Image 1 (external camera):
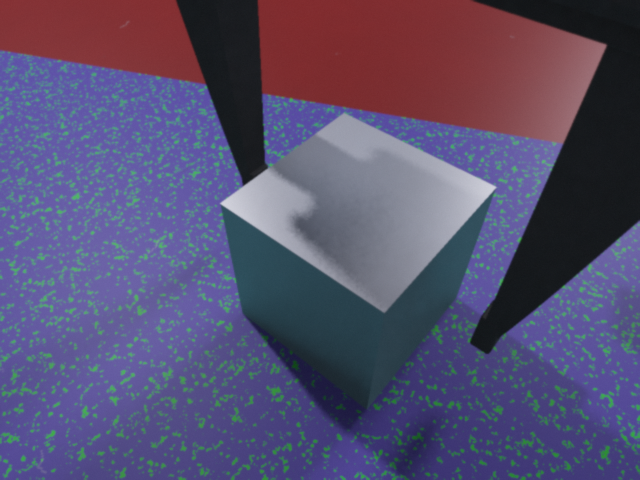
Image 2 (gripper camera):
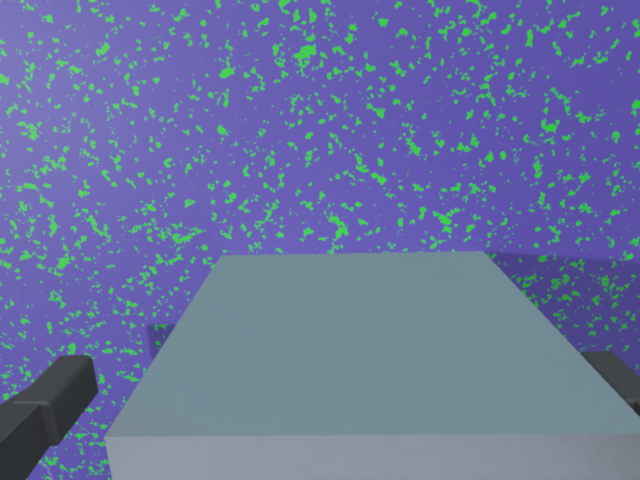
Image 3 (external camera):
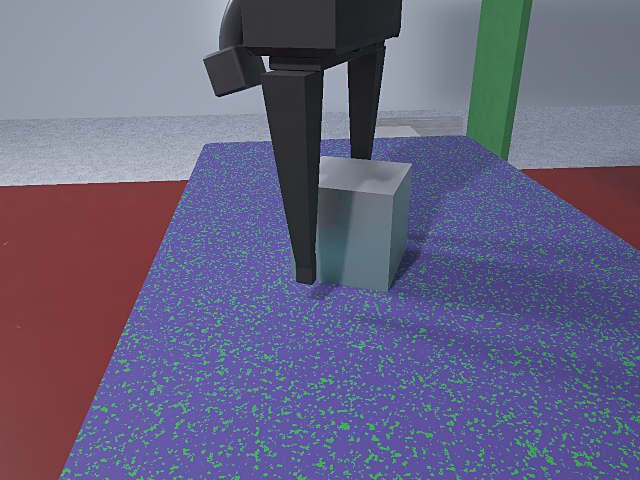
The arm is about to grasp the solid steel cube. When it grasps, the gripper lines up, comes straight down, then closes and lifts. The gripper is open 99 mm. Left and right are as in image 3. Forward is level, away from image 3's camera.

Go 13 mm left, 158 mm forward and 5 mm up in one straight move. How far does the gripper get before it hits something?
About 27 mm
